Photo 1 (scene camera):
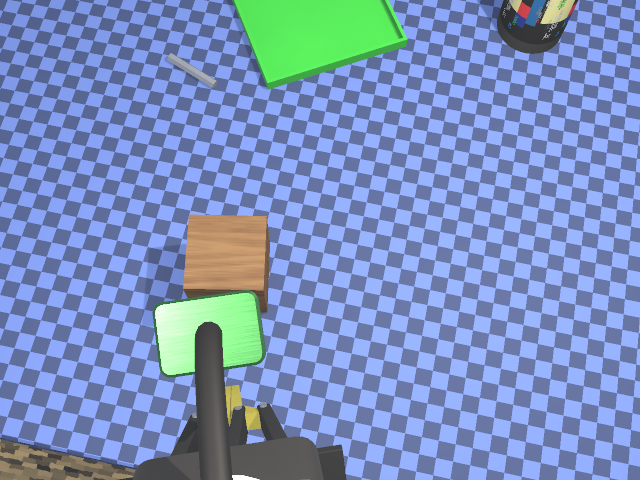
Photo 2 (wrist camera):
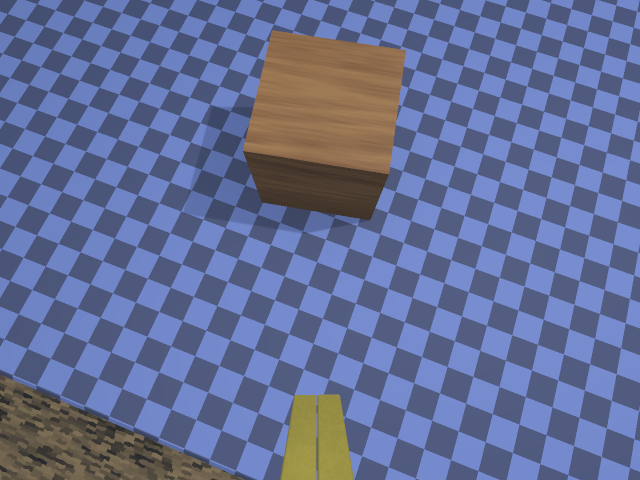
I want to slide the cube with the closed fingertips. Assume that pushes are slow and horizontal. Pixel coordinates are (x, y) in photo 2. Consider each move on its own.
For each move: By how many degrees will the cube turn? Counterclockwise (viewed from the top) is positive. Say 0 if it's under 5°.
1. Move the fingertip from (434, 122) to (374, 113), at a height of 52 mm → 0
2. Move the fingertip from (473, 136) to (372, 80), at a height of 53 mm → 16
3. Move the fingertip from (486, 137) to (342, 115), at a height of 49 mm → 0
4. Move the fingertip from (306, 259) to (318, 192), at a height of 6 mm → 0
